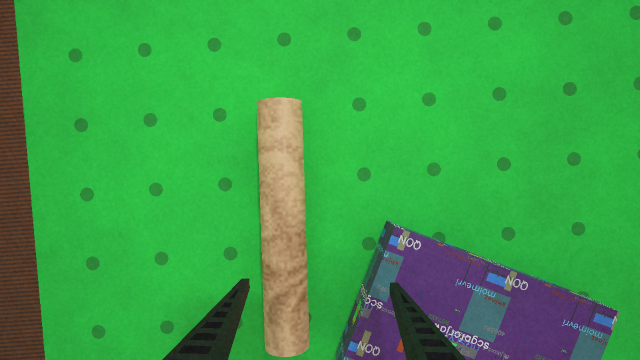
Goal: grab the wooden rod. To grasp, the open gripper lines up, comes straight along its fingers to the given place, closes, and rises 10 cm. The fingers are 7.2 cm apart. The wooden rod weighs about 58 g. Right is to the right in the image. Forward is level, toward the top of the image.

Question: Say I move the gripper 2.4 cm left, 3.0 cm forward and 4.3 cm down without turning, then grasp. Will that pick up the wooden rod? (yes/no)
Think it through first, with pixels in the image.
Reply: Open fingertips: [224, 216] and [338, 219]
Their height above the table: 1.4 cm
Way in: clear.
The fingers overlap it by 1.6 cm from their tips.
Width at the pads: 2.8 cm
Once gripped, the pads press on it about 5° from head-on.
Weight: about 58 g
Center of mass: [283, 224]
The pads can hold that.
Answer: yes

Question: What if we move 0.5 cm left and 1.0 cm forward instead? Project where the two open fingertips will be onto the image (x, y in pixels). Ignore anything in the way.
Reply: [239, 263] and [379, 267]
